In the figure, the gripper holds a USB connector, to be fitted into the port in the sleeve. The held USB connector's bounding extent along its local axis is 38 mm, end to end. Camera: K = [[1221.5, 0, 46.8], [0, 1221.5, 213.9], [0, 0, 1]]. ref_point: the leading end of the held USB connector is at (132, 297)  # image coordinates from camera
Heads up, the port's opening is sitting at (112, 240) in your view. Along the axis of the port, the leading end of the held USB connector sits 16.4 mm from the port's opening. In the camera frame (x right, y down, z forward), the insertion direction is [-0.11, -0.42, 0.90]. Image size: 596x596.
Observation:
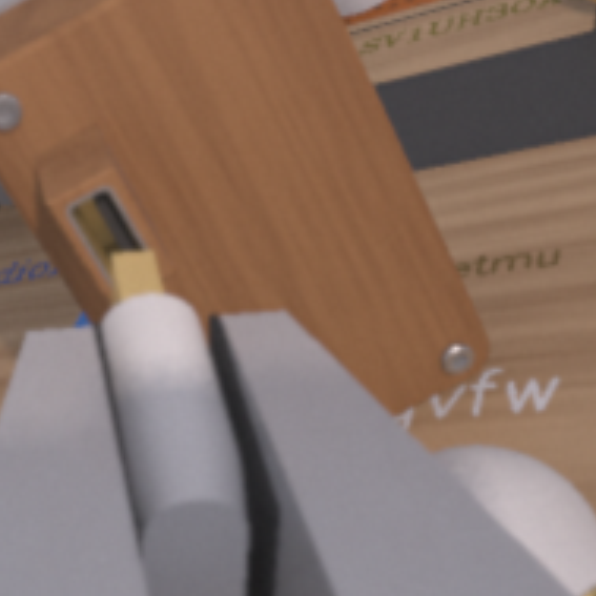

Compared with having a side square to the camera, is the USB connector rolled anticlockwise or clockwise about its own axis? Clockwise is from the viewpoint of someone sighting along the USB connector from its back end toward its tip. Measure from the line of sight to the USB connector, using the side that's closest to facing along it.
Clockwise
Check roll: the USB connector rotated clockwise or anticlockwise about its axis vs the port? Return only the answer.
Clockwise
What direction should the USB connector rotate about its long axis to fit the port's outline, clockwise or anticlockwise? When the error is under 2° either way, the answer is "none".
Anticlockwise
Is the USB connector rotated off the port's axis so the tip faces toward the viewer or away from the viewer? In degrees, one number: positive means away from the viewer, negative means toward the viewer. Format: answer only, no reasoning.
-6
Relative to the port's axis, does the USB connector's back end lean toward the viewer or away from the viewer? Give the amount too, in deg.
6° away
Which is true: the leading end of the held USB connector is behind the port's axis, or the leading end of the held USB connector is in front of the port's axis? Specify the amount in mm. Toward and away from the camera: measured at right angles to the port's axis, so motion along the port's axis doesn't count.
1.2 mm in front
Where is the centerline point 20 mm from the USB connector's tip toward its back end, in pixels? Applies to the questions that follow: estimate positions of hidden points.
(160, 423)
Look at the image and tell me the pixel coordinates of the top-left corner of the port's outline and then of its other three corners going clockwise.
(67, 209), (107, 187), (156, 270), (118, 290)
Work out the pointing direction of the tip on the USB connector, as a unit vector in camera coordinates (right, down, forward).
[-0.07, -0.52, 0.85]
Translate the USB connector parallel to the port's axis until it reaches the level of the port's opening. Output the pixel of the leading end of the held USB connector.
(109, 232)
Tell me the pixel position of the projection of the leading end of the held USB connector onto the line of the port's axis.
(136, 306)
